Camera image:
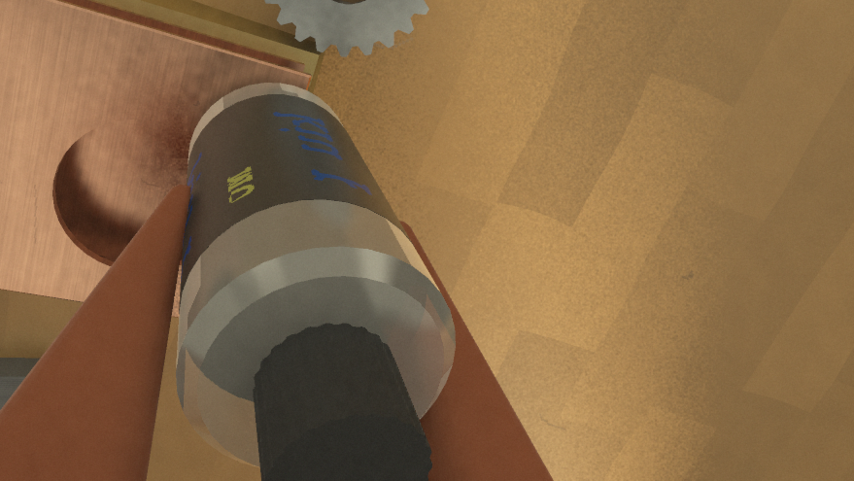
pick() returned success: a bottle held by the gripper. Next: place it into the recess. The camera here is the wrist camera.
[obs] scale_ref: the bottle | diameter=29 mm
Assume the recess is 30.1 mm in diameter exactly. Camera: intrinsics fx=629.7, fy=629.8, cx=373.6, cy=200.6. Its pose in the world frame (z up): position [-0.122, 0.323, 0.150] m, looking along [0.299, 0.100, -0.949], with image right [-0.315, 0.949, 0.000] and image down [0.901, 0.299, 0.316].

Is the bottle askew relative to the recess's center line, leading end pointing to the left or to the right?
Left

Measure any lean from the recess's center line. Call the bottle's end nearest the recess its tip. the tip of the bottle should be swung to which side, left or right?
right

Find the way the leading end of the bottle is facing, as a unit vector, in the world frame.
[-0.05, -0.27, -0.96]

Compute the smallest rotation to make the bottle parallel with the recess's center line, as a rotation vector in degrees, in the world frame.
[2, -3, 1]

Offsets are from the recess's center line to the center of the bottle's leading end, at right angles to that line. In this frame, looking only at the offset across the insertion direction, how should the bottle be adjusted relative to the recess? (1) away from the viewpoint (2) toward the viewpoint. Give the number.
1

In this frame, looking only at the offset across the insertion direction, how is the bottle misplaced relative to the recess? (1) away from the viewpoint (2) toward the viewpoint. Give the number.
2

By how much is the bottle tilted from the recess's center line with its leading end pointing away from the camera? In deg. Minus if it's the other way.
-3

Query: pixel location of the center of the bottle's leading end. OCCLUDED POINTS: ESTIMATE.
[270, 156]

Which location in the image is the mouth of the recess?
[142, 199]

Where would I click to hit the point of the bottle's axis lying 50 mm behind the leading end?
[310, 317]

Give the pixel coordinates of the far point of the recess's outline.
[140, 272]

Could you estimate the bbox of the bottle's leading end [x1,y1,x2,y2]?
[200, 91, 336, 216]

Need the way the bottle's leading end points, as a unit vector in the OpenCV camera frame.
[-0.24, -0.43, 0.87]

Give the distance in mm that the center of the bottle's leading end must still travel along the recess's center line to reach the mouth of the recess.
1.0 mm

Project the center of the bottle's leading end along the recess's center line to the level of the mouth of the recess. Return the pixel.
[270, 154]

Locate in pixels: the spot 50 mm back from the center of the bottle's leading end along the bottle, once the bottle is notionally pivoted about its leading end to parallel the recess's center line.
[299, 294]
